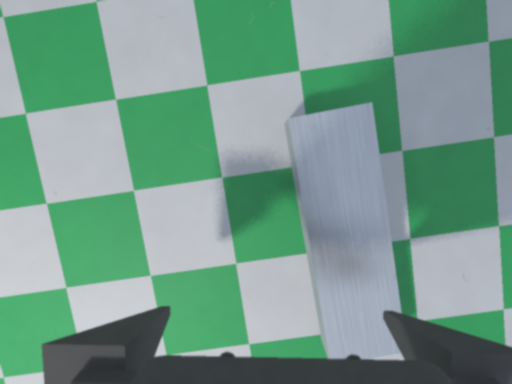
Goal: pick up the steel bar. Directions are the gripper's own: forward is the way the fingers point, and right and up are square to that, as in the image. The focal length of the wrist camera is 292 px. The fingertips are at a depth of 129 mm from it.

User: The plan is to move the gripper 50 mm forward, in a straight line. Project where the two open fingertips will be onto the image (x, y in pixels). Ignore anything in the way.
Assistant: (194, 267) and (348, 271)

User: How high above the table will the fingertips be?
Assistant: -10 mm

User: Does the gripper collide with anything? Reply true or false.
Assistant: true

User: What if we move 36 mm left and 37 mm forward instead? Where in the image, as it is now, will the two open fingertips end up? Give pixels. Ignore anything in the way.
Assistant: (126, 275) and (291, 278)

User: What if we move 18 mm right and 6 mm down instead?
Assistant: (210, 323) and (422, 328)

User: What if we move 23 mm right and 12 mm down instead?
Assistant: (223, 336) and (433, 340)

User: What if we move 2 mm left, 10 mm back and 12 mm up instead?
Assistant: (158, 294) and (391, 299)

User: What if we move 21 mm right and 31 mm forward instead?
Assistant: (226, 281) and (398, 285)

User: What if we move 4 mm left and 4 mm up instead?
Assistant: (162, 300) and (375, 304)

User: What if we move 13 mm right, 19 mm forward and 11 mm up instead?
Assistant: (206, 269) and (393, 273)

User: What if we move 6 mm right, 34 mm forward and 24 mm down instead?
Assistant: (199, 319) and (365, 322)
